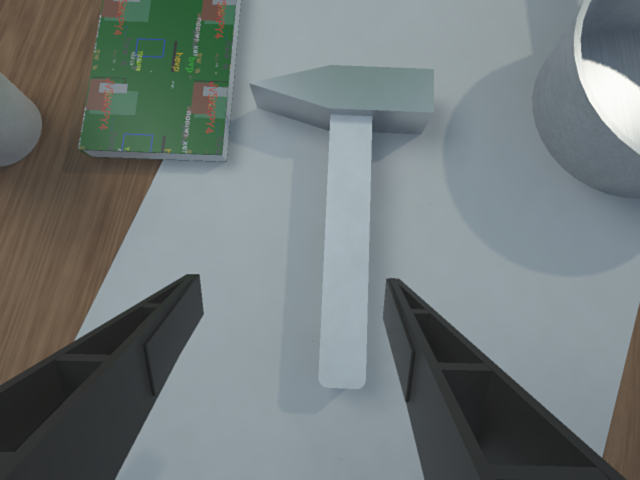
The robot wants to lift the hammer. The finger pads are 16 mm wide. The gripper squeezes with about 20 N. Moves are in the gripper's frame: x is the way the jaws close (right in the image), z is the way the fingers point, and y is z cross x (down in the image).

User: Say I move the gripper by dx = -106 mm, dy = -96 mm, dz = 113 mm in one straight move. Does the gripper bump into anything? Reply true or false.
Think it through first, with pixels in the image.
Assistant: Path of the gripper's tip: (293, 296) to (115, 35)
Height above the table: 98 mm to 48 mm
Nothing is in the way.
Answer: false

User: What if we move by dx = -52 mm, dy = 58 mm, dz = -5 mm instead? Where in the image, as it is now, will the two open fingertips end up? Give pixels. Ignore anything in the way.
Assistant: (78, 429) and (240, 433)

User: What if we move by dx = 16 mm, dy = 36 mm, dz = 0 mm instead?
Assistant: (252, 379) and (418, 383)

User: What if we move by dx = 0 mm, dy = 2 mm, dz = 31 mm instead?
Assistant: (225, 263) and (373, 266)

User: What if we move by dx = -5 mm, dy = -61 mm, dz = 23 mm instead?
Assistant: (193, 105) and (374, 108)

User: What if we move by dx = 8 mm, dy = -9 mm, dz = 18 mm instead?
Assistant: (234, 250) and (399, 254)

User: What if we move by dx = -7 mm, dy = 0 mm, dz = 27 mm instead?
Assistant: (204, 262) and (356, 266)

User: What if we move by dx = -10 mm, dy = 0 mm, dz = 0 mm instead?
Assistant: (173, 293) and (355, 297)
